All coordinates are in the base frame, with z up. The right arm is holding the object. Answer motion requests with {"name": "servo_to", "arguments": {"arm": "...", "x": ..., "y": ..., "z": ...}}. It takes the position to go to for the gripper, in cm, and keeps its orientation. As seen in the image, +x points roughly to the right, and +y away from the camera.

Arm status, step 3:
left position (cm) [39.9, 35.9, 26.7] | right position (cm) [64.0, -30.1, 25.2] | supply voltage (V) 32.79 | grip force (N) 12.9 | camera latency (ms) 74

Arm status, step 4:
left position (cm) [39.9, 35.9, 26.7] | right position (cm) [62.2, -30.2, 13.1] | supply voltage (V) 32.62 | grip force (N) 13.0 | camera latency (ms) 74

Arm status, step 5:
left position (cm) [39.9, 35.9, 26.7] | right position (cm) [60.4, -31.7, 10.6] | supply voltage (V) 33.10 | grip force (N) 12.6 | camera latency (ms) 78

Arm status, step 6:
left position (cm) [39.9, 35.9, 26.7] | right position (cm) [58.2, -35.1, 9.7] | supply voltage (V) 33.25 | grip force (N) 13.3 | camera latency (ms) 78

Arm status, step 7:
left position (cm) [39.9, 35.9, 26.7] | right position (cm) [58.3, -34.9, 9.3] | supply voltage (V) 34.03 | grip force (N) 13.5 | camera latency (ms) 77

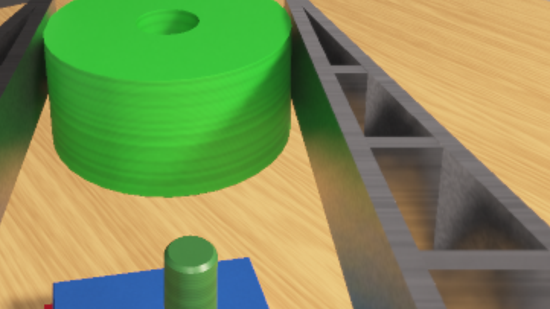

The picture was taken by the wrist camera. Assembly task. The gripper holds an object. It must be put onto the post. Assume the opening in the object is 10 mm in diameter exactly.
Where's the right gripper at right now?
[58.3, -34.9, 9.3]
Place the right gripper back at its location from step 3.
{"name": "servo_to", "arguments": {"arm": "right", "x": 64.0, "y": -30.1, "z": 25.2}}
